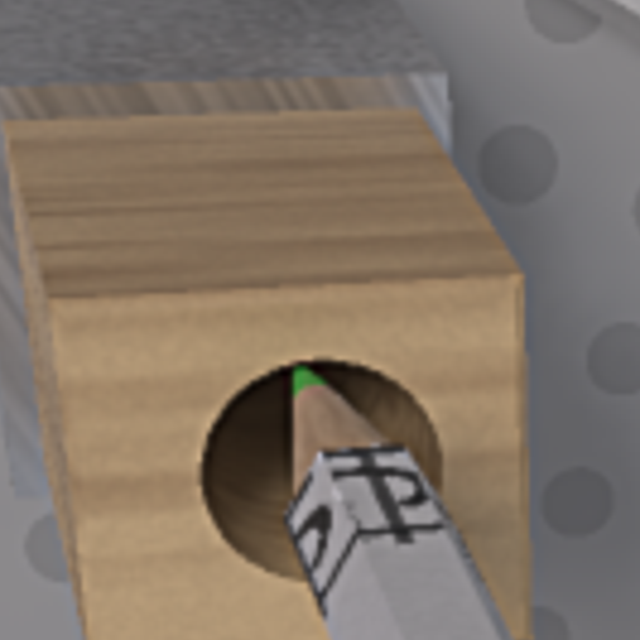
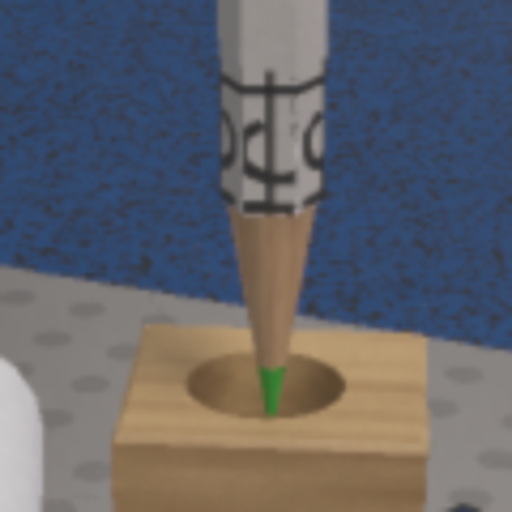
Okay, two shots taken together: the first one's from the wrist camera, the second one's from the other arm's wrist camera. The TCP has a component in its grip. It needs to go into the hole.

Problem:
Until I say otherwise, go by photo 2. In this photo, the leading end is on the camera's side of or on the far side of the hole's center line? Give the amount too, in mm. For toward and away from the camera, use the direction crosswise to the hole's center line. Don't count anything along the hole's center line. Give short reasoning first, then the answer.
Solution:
Photo 2: leading end at (271, 414), hole at (265, 383)
Photo 1: leading end at (302, 374), hole at (323, 473)
Let g be the gap along the axis, d the offset away from photo 2's camera, and s the offset to the right in photo 2
s ≈ 0.7 mm
In photo 2 it looks -3.3 mm out along the axis: 0.9 g + 0.43 d = -3.3
In photo 1 it looks -7.3 mm out along the axis: 0.41 g + 0.88 d - 0.22 s = -7.3
Solving: g = 0.3 mm, d = -8.2 mm
So: camera's side, 8.2 mm
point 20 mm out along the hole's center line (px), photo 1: (369, 584)
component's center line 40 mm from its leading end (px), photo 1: (408, 608)
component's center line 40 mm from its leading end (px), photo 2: (272, 62)
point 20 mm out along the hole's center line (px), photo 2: (268, 219)
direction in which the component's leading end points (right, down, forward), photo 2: [0.01, 0.90, 0.43]
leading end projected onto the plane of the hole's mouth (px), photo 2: (271, 415)
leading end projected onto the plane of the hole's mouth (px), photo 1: (301, 373)
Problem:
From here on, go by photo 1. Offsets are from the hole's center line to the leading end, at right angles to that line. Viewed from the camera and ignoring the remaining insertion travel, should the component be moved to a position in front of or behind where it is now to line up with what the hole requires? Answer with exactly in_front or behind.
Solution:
behind
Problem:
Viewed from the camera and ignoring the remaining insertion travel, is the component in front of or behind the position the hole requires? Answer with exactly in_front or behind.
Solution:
in_front
